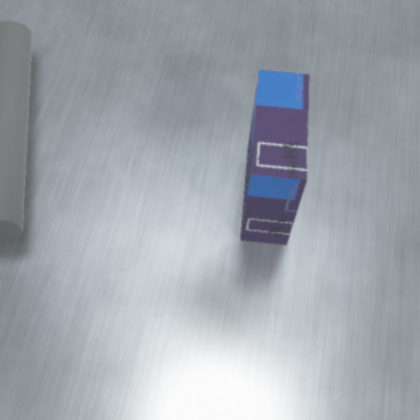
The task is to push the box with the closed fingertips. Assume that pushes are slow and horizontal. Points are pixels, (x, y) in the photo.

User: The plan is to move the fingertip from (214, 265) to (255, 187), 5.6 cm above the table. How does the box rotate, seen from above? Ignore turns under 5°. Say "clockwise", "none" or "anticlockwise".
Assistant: none
